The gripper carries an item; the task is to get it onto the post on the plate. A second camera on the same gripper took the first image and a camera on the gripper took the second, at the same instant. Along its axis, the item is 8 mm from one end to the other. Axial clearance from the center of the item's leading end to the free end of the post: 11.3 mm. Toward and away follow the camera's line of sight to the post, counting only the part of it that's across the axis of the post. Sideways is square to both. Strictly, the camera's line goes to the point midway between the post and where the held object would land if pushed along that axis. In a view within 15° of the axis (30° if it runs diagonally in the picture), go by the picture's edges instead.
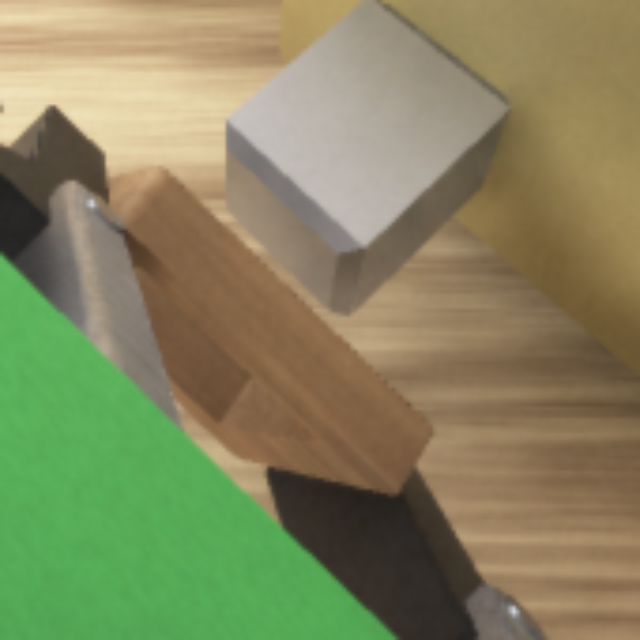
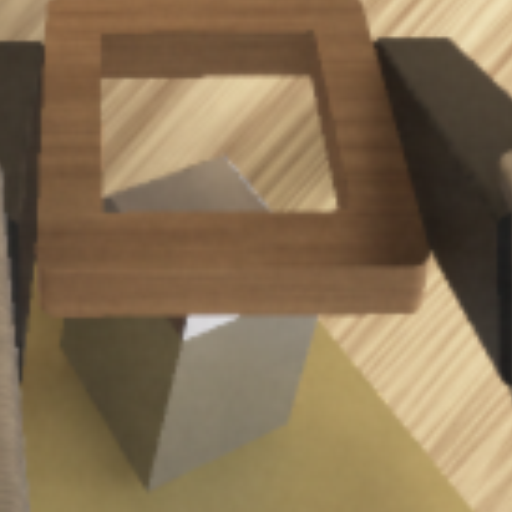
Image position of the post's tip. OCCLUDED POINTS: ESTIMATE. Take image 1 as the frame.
[277, 230]

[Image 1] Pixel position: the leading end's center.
[220, 299]

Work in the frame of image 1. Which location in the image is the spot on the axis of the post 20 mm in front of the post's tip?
[158, 339]

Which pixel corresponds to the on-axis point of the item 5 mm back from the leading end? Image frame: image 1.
[196, 333]

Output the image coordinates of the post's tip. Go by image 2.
[208, 227]

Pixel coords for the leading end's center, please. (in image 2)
[214, 161]

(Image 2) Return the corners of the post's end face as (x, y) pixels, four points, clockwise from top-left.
[109, 196], [223, 157], [309, 259], [189, 308]

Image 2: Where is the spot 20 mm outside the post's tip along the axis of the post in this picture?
[237, 101]

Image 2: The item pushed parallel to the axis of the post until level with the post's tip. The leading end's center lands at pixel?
[198, 231]

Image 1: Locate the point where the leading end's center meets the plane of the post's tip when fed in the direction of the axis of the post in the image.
[286, 238]

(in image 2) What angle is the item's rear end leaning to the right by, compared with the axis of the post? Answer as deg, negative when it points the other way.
-7.7

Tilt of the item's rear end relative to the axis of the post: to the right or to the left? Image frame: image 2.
left

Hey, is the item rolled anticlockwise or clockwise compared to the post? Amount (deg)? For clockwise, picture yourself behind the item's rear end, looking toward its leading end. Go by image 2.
clockwise, 30.1°

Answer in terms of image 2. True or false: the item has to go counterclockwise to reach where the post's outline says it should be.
True.

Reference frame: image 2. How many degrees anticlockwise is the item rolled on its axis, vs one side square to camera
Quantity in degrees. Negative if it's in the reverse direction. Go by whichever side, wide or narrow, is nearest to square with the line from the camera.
6.5

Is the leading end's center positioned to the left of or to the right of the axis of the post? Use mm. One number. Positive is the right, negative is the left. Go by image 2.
-1

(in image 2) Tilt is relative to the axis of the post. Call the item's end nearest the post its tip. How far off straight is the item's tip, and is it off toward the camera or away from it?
7.3°, away from the camera

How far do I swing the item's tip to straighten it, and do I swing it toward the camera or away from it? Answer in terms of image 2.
7.3°, toward the camera
